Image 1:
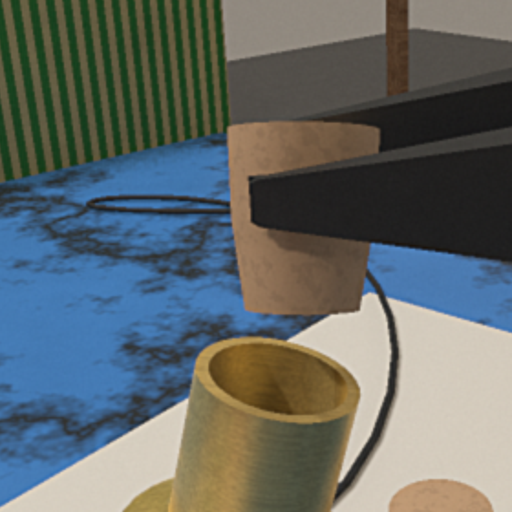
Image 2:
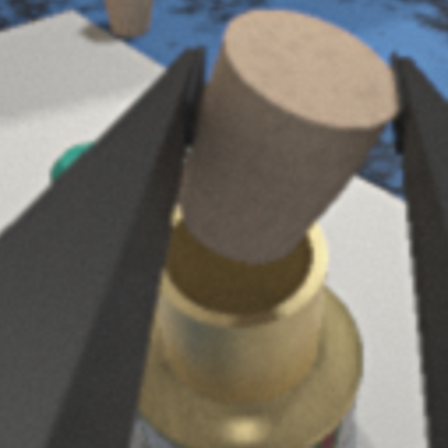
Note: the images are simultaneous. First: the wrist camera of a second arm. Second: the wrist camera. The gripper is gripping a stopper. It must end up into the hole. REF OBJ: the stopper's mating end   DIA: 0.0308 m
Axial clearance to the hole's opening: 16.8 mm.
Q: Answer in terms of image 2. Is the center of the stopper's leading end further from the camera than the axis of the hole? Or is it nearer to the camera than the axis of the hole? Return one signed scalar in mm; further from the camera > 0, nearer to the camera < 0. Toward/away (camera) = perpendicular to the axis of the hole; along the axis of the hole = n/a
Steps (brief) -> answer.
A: Image 2: leading end at [239, 214], hole at [238, 253]
Image 1: leading end at [302, 309], hole at [278, 377]
Let g be the gap along the axis, d the offset away from image 2's camera, and s the offset to the right in image 2
s ≈ 0.4 mm
In image 2 it looks 7.8 mm out along the axis: 0.56 g + 0.83 d = 7.8
In image 1 it looks 15.3 mm out along the axis: 0.88 g - 0.11 d + 0.45 s = 15.3
Solving: g = 16.9 mm, d = -2.0 mm
=> -2.0
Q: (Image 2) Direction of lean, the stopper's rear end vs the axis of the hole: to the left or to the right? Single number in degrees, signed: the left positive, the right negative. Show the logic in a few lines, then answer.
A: Leading end at [239, 214]
30 mm back along its center line: [296, 102]
If it were straight, that would be at [236, 111]
The difference has a component of 60.6 px to the right
At about 5.77 px/mm, that's 60.6 / 5.77 = 10.5 mm
Its rear end leans asin(10.5 / 30) = 20° that way, so its leading end points to the left
=> -20
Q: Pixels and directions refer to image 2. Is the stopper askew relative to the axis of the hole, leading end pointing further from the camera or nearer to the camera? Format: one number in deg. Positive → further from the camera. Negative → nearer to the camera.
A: -8
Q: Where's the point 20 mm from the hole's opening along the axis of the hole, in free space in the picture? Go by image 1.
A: [296, 296]
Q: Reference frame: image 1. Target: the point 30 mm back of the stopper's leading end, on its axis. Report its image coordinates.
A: [303, 170]
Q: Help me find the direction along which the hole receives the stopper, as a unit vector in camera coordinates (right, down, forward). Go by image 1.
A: [-0.21, 0.91, 0.36]
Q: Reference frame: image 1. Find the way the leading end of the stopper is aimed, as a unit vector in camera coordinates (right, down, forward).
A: [-0.01, 1.00, 0.05]
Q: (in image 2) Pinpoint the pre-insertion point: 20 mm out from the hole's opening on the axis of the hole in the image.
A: [236, 197]
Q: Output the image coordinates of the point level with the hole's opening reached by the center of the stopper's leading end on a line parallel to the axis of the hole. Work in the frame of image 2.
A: [240, 260]
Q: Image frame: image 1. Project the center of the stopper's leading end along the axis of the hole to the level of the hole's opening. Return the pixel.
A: [287, 376]
